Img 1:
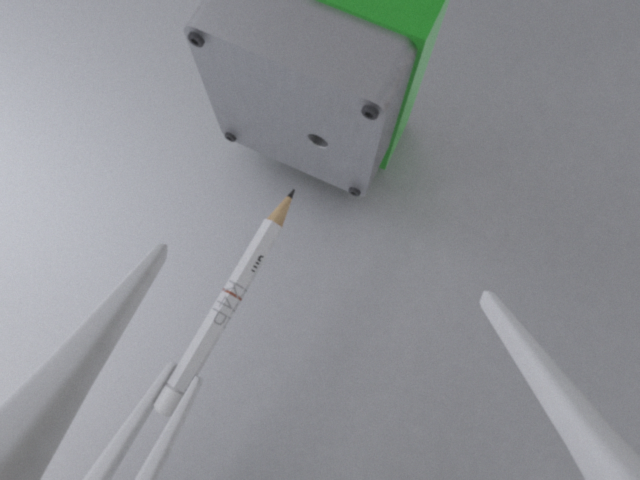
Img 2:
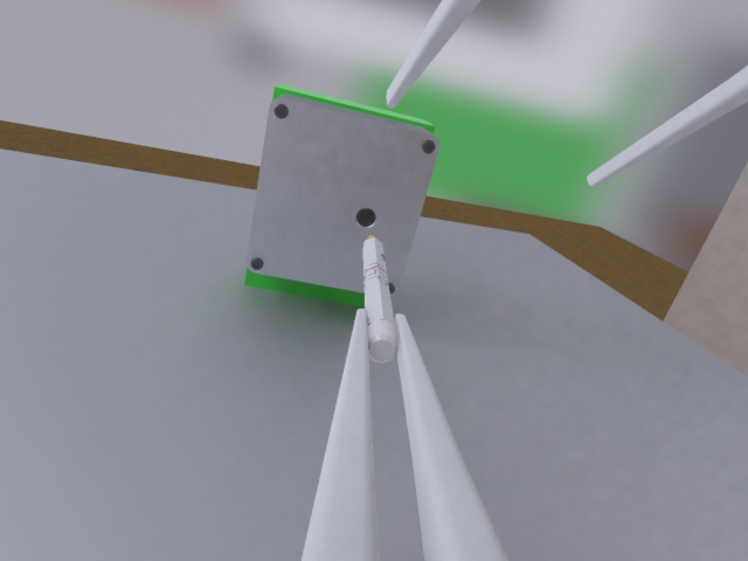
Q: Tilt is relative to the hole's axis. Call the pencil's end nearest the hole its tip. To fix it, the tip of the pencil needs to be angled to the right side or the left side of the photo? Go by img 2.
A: It needs to be angled to the left side.
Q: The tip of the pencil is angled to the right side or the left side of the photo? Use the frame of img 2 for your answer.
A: It is angled to the right side.
